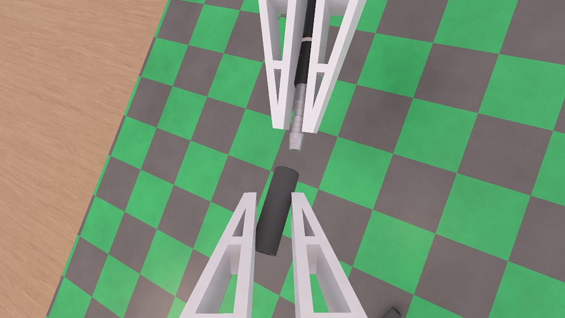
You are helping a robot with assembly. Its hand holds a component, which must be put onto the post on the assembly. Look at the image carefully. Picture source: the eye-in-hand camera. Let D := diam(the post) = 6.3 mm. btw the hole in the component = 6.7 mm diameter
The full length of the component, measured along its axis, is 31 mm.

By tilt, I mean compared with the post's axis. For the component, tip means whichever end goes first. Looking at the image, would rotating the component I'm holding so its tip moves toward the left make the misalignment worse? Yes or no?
No
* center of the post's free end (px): (295, 150)
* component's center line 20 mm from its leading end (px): (272, 221)
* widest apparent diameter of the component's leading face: 25 px
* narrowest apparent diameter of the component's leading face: 8 px
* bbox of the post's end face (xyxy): [289, 148, 301, 152]
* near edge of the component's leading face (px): (288, 167)
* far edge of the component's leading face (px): (286, 175)
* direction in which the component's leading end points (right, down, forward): [0.28, -0.89, 0.35]
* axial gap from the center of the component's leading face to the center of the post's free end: 10 mm
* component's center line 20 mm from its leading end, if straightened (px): (280, 224)
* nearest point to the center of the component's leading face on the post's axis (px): (292, 174)
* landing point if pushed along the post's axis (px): (290, 146)
